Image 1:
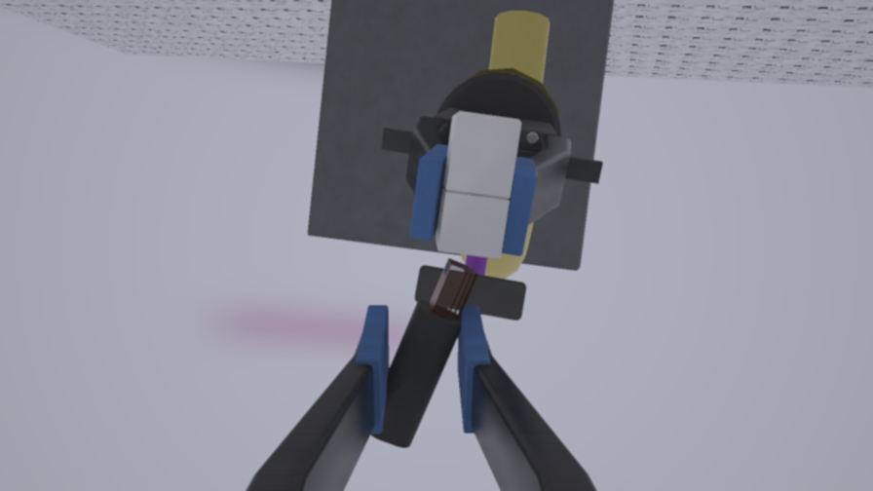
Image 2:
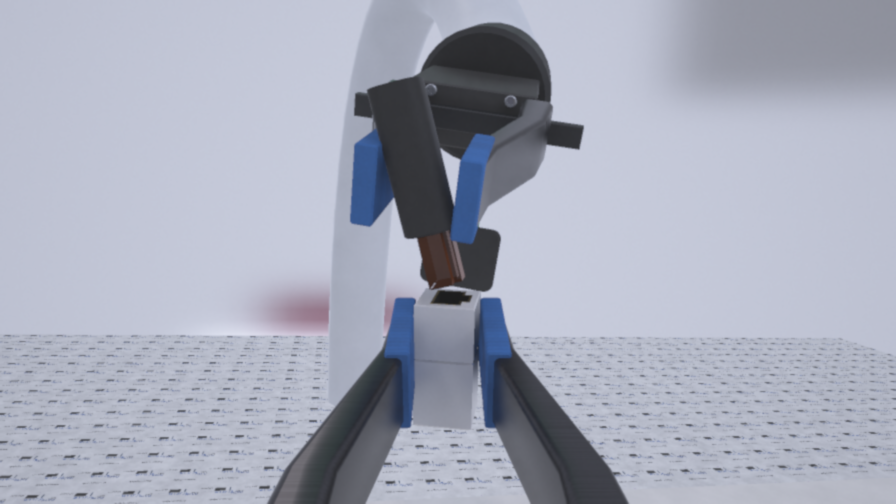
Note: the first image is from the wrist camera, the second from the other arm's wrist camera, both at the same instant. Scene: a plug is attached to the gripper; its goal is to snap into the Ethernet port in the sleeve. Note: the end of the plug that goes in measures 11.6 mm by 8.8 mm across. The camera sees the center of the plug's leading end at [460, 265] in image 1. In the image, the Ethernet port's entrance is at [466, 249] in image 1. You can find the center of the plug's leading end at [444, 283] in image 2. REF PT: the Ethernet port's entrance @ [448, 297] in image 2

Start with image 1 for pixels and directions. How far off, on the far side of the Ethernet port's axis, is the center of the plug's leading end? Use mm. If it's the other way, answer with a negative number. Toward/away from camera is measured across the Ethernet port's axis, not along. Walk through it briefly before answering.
Tip at [460, 265], Ethernet port at [466, 249]
Gap along the axis ≈ 5.6 mm
Pushed straight in, it lands at [463, 246]
Its miss has a component of 2.5 px to the far side
Scale that way ≈ 0.57 px/mm
Offset = 2.5 / 0.57 = 4.4 mm
Answer: 4.4

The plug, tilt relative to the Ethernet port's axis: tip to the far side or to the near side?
far side
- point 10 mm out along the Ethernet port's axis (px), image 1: [461, 283]
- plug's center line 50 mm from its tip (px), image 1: [395, 415]
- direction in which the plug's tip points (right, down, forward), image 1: [0.39, -0.91, -0.13]
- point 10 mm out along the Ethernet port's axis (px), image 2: [449, 264]
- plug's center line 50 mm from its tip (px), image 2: [400, 105]
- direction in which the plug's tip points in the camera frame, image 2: [0.24, 0.96, 0.17]
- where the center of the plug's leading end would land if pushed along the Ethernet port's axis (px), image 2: [444, 302]
